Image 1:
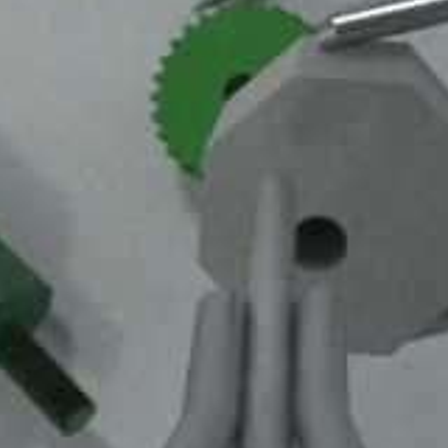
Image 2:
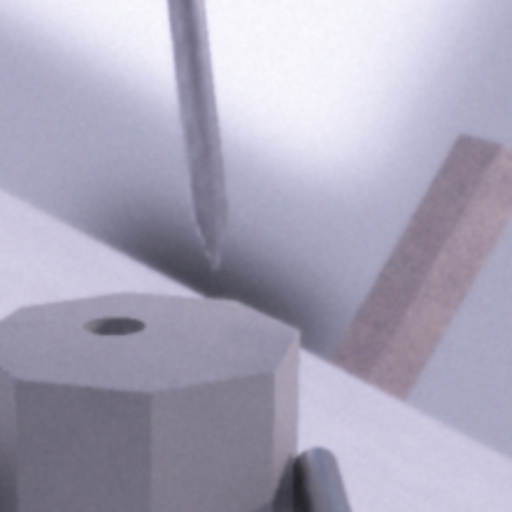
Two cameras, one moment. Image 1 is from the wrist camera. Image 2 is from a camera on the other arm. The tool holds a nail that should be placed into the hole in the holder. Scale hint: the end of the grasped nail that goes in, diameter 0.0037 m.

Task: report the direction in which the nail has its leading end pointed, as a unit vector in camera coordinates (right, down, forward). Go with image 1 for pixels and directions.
[-0.05, -0.25, 0.97]
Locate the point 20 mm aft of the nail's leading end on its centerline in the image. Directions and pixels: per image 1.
[272, 262]
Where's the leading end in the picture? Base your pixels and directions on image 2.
[216, 268]
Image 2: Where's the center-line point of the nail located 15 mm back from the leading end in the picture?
[198, 115]
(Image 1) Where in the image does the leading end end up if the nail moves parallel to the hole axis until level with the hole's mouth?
[280, 156]
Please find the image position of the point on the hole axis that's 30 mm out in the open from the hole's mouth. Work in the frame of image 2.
[111, 9]
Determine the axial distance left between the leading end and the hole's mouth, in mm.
5.2
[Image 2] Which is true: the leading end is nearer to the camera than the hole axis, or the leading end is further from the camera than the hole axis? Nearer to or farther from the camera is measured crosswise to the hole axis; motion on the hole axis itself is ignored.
Further
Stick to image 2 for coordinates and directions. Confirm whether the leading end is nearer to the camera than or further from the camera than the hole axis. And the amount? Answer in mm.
1.6 mm further
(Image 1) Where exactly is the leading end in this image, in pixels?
[276, 171]
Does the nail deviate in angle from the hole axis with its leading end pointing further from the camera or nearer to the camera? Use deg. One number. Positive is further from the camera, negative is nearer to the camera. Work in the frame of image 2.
+2
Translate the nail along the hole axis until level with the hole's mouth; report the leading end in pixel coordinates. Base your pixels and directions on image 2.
[215, 320]
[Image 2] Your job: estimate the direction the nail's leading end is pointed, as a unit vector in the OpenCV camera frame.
[0.11, 0.97, 0.21]
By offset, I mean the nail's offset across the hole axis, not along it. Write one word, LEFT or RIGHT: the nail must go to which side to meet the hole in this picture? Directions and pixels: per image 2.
LEFT
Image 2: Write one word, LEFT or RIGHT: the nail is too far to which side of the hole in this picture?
RIGHT
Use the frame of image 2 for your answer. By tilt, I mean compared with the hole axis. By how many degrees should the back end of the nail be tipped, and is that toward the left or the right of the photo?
7°, toward the right.
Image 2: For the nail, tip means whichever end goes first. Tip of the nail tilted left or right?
Right
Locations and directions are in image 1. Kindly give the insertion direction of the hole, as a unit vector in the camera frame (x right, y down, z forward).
[0.00, -0.14, 0.99]
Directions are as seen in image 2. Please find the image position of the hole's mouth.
[114, 326]
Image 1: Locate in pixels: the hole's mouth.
[318, 244]
